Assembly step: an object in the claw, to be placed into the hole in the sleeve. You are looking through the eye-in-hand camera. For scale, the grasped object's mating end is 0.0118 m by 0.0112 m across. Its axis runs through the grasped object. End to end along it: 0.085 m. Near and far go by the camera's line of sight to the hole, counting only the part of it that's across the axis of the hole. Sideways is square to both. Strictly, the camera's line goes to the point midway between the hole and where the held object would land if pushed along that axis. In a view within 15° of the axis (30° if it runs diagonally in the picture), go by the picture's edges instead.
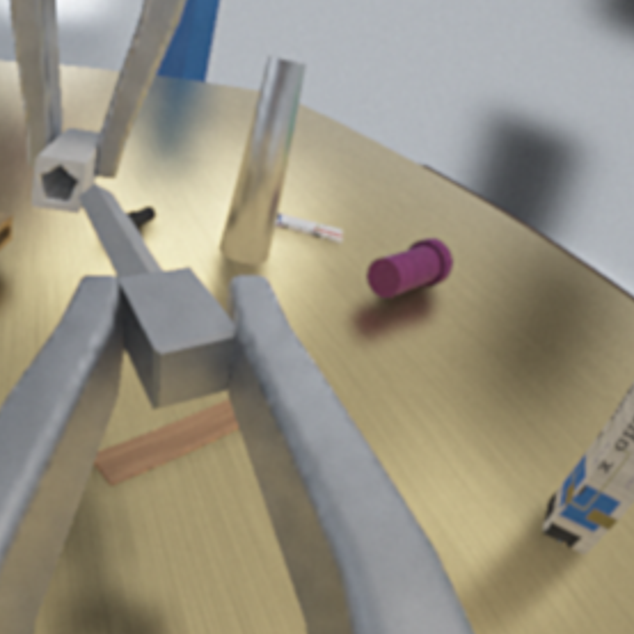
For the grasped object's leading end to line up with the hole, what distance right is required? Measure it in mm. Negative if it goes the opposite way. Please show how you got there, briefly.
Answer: Leading end at (95, 199), hole at (58, 185)
Gap along the axis ≈ 10.7 mm
Pushed straight in, it lands at (99, 190)
Its miss has a component of 38.7 px right
Scale that way ≈ 2.81 px/mm
Offset = 38.7 / 2.81 = 13.8 mm
Answer: -13.8
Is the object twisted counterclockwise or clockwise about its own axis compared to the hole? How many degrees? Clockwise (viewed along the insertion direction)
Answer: 10° counterclockwise
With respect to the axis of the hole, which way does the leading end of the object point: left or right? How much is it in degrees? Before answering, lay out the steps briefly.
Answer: Leading end at (95, 199)
50 mm back along its center line: (141, 280)
If it were straight, that would be at (69, 261)
The difference has a component of 72.7 px right
At about 4.01 px/mm, that's 72.7 / 4.01 = 18.1 mm
Its rear end leans asin(18.1 / 50) = 21° that way, so its leading end points left
Answer: 21° left
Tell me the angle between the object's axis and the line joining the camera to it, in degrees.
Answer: 28
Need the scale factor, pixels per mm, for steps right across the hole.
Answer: 2.8
